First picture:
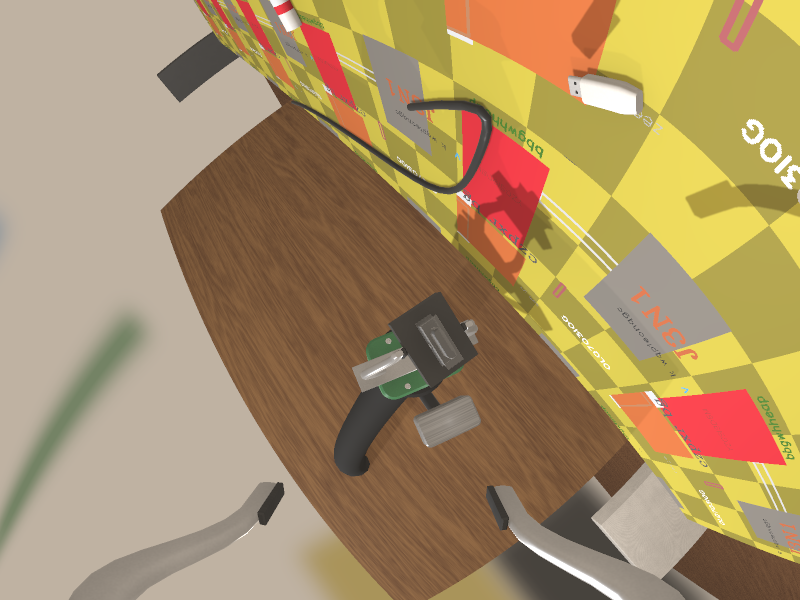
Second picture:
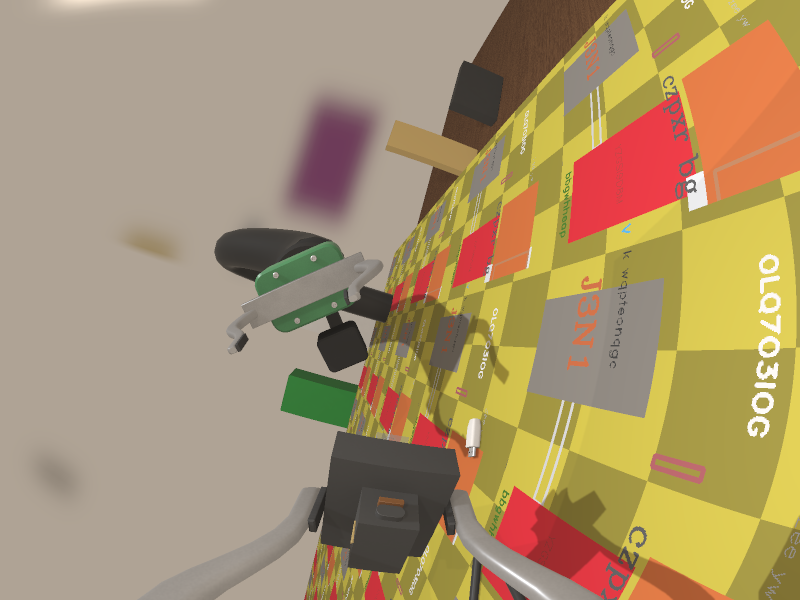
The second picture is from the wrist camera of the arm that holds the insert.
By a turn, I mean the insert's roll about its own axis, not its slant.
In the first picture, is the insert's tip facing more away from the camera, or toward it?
toward

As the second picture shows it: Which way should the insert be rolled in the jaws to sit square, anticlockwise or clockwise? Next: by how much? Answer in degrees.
anticlockwise, 11.8°

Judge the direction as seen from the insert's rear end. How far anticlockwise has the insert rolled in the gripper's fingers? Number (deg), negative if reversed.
-11.8

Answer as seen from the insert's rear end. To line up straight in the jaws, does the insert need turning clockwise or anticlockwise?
anticlockwise

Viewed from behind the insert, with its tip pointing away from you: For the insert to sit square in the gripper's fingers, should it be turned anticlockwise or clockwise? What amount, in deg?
anticlockwise, 11.8°
